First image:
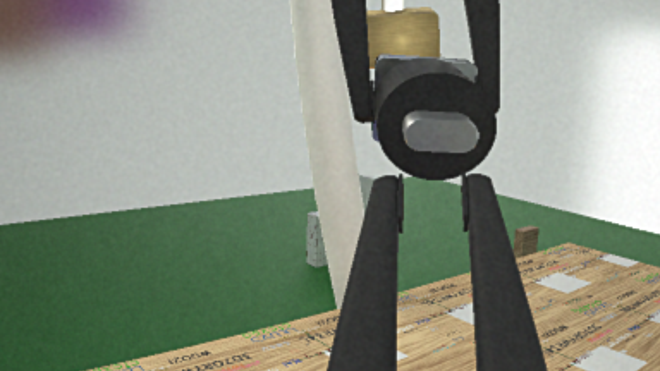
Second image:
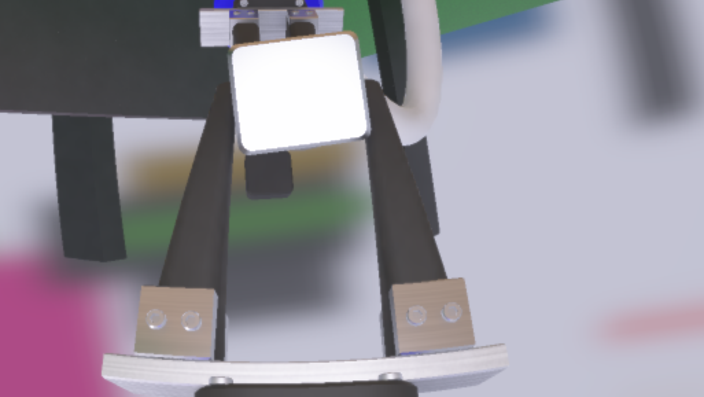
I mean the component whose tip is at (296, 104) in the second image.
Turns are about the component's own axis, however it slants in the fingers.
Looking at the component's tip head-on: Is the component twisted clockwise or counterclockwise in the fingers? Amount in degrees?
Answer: Clockwise, 6°
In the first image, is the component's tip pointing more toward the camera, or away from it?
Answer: Toward
